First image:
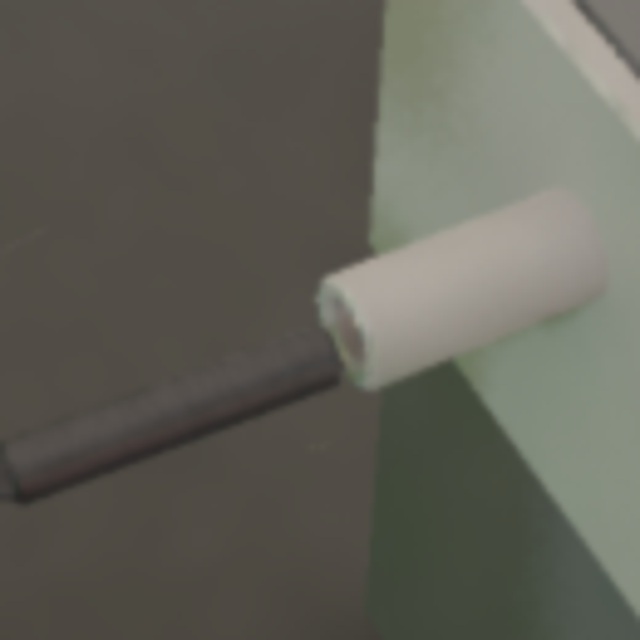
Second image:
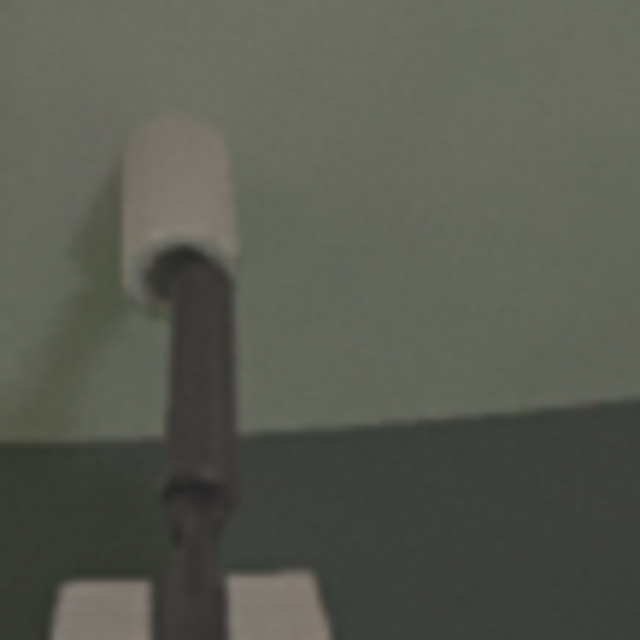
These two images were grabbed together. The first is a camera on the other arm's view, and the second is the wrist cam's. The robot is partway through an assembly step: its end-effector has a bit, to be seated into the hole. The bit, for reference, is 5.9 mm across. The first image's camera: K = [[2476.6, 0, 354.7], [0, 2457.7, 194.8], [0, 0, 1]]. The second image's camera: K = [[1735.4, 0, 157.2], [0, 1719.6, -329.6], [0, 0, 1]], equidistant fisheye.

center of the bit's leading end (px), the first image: (332, 353)
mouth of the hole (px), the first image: (345, 335)
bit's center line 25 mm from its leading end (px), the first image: (68, 452)
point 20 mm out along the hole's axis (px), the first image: (143, 416)
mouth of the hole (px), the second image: (182, 279)
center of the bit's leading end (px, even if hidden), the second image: (203, 284)
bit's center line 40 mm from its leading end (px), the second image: (199, 580)
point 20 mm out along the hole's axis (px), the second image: (189, 403)
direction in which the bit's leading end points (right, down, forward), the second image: [0.03, -0.24, 0.97]
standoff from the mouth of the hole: 2.4 mm
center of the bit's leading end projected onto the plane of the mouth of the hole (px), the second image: (202, 270)
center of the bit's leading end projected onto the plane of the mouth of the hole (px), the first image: (355, 343)
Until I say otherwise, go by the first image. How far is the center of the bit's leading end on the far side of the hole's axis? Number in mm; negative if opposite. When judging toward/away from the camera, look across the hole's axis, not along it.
-1.8
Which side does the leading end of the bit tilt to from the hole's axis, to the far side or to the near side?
near side
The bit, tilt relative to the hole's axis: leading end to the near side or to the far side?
near side
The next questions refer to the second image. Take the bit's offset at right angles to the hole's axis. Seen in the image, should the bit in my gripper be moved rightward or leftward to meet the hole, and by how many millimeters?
Leftward, 1.9 mm
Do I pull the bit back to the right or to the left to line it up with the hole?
left
